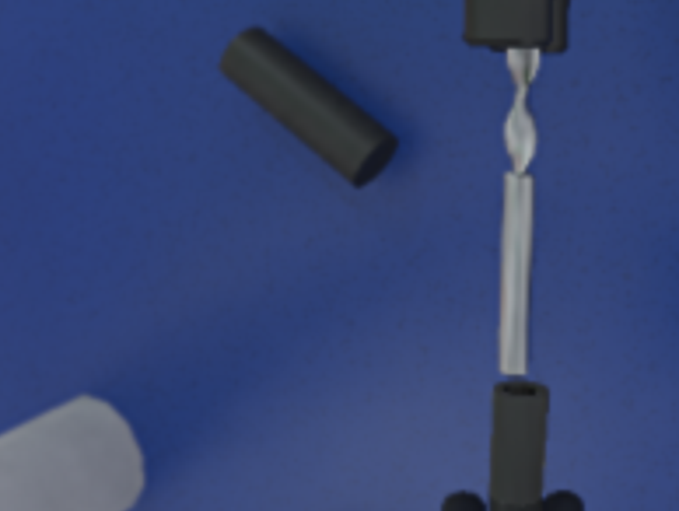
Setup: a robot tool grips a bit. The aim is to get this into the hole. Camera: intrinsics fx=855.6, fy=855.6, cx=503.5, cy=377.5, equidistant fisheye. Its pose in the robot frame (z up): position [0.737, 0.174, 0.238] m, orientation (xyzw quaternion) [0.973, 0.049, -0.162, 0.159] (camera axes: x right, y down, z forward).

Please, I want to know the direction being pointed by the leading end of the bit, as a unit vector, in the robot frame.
[0.02, -1.00, 0.01]
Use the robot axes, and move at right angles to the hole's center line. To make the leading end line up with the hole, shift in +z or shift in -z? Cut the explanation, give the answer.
-z
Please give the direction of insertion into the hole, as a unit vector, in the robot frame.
[0.00, -1.00, -0.01]
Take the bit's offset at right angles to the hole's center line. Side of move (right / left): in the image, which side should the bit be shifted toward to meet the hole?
Right
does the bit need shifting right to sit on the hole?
yes
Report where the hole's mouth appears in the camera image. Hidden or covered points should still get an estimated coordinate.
x=521, y=389
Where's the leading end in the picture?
x=513, y=372
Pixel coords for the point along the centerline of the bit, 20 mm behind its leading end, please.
x=518, y=232
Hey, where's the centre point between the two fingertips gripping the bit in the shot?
x=517, y=49
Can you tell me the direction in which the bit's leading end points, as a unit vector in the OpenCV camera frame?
[-0.03, 0.95, 0.31]
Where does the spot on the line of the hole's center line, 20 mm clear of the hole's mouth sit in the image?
x=528, y=253
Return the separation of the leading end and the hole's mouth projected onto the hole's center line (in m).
0.003
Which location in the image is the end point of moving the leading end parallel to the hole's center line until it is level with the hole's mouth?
x=512, y=393
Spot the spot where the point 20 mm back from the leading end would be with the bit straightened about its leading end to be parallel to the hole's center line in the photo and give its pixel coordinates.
x=520, y=233
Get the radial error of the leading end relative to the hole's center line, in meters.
0.002
